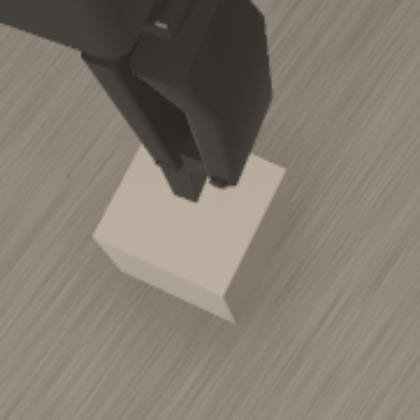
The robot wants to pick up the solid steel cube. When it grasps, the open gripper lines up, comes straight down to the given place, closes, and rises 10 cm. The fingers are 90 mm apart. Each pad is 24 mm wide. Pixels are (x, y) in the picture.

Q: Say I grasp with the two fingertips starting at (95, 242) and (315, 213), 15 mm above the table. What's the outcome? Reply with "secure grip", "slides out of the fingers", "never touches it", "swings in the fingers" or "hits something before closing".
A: secure grip
